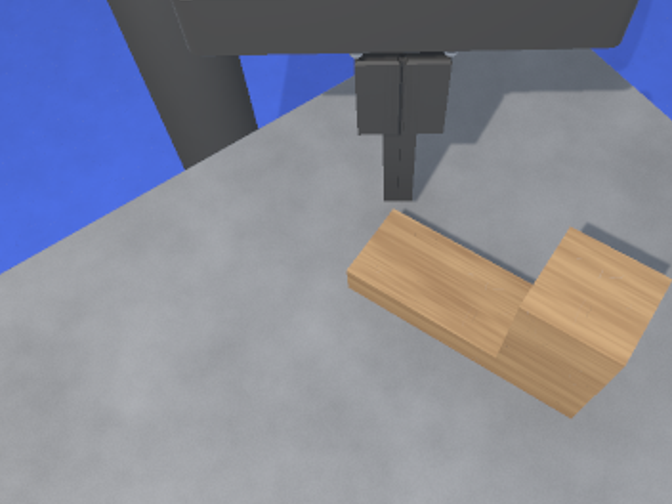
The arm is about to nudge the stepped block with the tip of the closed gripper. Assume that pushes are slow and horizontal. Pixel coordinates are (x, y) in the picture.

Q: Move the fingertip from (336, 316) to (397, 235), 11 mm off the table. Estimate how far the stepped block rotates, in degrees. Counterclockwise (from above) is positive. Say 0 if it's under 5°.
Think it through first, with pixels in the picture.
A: In the picture, it goes mostly up.
The center of mass is at (525, 315). Projected to the push's height, it's at (518, 329).
The push's line passes left of the center of mass.
Pushing up, left of the center of mass, turns it clockwise.
Answer: -26
